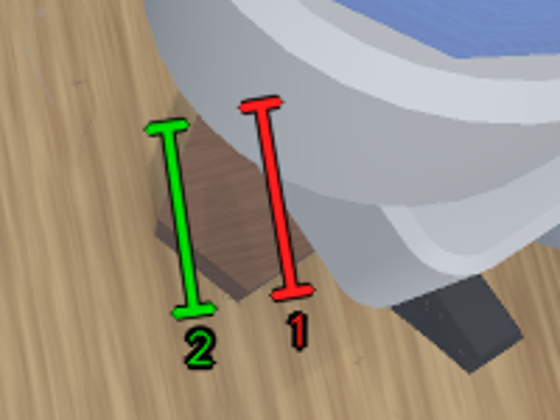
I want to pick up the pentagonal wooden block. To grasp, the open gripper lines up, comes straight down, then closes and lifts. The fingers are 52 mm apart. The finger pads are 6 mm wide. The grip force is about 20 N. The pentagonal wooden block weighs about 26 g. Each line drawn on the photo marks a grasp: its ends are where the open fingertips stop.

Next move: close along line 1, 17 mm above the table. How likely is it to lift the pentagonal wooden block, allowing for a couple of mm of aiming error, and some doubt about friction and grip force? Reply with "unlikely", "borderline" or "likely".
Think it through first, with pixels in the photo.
Open fingertips: (260, 104) and (292, 292)
Way in: clear.
The fingers overlap it by 11 mm from their tips.
Width at the pads: 39 mm
Once gripped, the pads press on it about 20° from head-on.
Weight: about 26 g
Center of mass: (245, 203), 8 mm horizontally from the middle of where it's gripped
The pads can hold that.
Answer: likely
